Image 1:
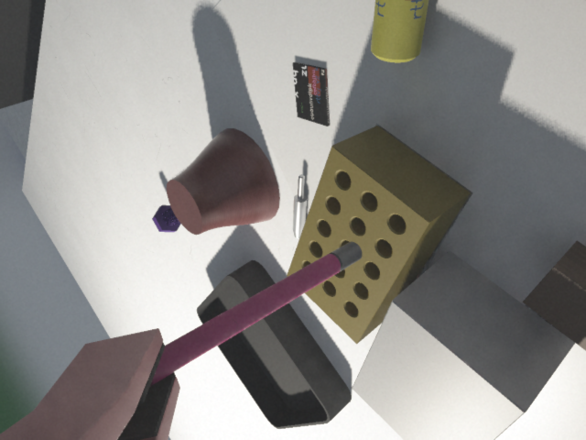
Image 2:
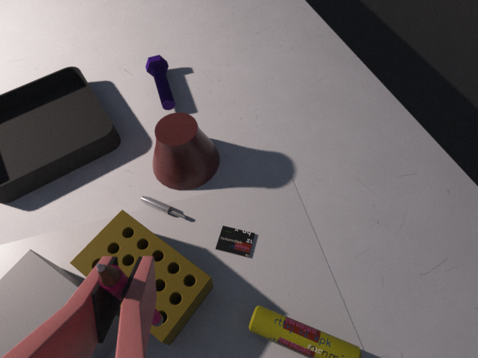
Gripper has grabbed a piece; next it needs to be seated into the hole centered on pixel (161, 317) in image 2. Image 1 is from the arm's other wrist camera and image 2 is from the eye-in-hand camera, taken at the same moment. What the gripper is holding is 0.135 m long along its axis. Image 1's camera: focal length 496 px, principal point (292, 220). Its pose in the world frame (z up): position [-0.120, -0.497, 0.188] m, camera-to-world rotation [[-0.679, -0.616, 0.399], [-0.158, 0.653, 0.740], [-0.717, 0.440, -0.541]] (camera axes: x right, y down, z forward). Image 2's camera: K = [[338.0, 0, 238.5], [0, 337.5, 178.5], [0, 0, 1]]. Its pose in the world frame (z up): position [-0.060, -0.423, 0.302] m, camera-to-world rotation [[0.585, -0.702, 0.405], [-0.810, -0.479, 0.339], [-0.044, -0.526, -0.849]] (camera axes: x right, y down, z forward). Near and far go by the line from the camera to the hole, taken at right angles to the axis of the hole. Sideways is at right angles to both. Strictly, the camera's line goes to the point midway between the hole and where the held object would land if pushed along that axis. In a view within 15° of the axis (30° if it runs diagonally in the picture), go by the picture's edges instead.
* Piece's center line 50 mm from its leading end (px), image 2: (144, 308)

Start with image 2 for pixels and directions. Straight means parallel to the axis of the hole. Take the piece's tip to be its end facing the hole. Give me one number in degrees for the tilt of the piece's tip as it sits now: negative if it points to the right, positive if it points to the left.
+2.7°

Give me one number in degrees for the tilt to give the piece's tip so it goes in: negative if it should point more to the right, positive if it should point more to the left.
-2.7°
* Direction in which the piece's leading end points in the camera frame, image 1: [0.72, -0.33, 0.61]
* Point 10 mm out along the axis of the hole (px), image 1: (383, 232)

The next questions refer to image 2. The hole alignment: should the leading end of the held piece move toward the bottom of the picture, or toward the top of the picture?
Up
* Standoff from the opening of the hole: 3.48 cm
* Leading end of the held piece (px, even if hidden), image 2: (157, 320)
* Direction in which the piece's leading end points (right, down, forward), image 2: [-0.08, 0.49, 0.87]
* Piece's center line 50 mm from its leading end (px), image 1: (258, 306)
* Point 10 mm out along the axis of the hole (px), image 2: (158, 315)
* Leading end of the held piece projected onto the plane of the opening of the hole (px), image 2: (165, 325)
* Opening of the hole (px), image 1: (396, 224)

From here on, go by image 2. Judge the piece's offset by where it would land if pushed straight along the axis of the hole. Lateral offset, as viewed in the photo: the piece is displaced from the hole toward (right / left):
Right
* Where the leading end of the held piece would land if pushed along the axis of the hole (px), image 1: (405, 216)

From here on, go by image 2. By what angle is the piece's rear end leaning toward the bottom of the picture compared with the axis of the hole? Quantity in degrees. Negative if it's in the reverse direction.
-0.6
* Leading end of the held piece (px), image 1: (355, 250)

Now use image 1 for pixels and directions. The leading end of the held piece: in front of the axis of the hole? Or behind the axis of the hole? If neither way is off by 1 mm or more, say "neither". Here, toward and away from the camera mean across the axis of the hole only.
In front

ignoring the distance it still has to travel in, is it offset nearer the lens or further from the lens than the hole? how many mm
nearer the lens, 6.9 mm
